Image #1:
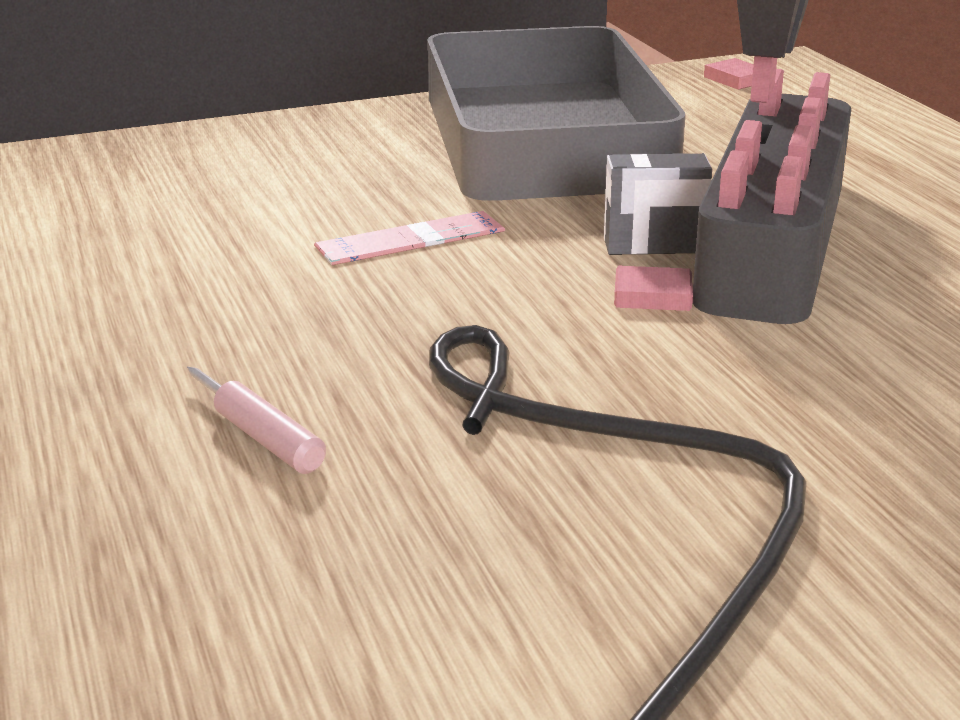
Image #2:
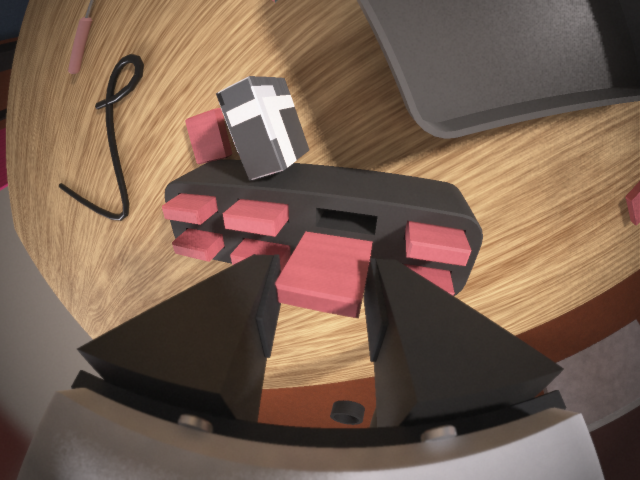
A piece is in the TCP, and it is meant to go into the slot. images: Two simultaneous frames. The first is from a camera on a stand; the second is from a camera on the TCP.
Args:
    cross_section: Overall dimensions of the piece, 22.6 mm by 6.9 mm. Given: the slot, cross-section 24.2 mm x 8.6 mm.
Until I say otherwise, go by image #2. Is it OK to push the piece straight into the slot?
Yes. It's lined up and straight, so guide it straight in.
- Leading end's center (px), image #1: (762, 94)
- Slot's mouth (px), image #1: (758, 133)
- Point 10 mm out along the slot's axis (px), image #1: (760, 110)
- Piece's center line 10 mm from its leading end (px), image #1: (764, 70)
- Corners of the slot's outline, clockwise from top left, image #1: (752, 123), (772, 125), (765, 144), (744, 142)
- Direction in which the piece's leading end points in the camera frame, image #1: [0.01, 0.88, 0.48]
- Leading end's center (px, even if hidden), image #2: (338, 243)
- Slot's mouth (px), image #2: (345, 221)
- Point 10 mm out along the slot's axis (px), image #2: (341, 234)
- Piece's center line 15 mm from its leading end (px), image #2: (328, 270)
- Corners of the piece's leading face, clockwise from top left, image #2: (309, 232), (369, 242), (367, 254), (309, 245)
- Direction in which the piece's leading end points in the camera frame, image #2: [0.25, -0.51, 0.82]
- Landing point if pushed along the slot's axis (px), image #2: (346, 221)
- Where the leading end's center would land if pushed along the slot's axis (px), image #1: (758, 133)
